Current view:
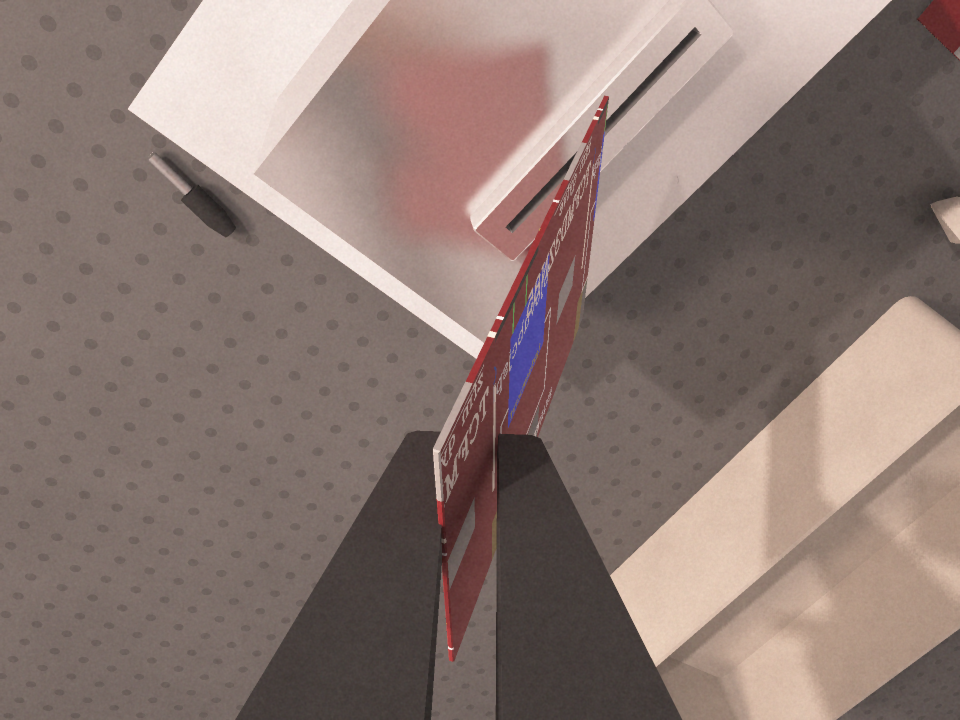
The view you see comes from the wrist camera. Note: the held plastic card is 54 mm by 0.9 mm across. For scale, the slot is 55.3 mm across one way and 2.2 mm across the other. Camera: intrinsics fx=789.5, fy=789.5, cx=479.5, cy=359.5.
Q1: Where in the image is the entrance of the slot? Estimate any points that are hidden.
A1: (598, 135)
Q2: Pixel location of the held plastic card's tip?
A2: (592, 218)
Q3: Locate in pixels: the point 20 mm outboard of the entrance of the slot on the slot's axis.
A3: (626, 166)
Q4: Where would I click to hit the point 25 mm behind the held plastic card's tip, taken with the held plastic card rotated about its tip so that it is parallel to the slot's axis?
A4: (628, 271)
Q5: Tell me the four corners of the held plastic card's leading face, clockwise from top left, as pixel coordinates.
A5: (603, 102), (608, 102), (583, 311), (579, 310)
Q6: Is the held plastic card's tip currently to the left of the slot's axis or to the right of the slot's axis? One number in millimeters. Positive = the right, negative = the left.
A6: -4
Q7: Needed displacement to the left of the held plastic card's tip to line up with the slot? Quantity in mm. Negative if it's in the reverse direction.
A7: -4
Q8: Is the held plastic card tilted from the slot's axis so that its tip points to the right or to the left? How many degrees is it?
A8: right, 27°
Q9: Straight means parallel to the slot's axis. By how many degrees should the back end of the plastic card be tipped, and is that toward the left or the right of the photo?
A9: 27°, toward the right.
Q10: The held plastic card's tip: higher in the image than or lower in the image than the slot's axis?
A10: lower
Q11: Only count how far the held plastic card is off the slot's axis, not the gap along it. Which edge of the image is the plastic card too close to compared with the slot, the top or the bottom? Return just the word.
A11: bottom
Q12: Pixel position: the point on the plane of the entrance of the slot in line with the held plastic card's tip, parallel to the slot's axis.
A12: (578, 197)
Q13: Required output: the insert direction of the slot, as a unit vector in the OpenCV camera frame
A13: [-0.14, -0.53, 0.84]
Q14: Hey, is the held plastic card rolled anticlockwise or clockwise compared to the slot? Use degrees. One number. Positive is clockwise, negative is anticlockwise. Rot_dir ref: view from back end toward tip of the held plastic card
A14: -42
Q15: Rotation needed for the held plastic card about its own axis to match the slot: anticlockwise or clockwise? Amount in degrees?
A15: clockwise, 42°
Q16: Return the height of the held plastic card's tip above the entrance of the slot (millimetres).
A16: 12 mm
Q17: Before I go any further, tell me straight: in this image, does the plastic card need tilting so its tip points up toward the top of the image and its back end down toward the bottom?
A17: No
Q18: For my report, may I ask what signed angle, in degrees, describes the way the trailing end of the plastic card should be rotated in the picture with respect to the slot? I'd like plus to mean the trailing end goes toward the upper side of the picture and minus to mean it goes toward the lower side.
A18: +13°
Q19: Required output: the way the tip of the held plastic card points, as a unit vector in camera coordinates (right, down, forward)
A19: [0.32, -0.68, 0.66]
